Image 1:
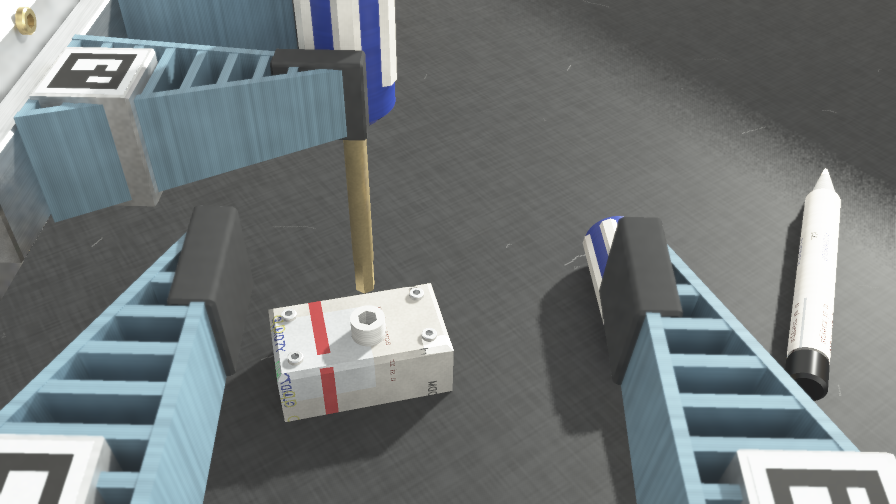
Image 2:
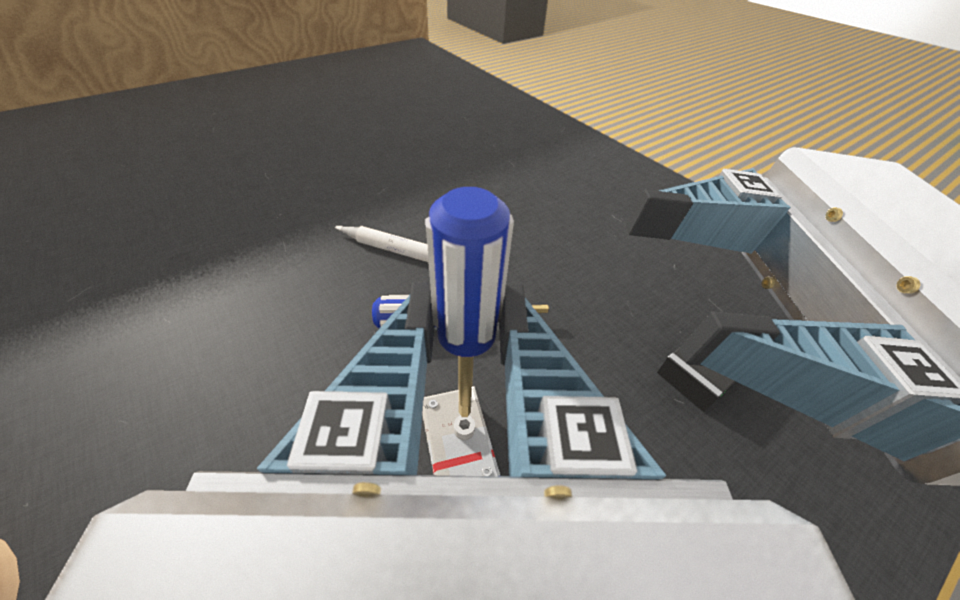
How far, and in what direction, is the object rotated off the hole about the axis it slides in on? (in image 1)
15 degrees clockwise

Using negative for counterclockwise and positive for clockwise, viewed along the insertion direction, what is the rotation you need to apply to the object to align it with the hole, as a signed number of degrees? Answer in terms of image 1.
-15°

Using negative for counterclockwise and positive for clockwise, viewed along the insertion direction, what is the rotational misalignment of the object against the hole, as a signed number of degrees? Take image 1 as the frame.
+15°
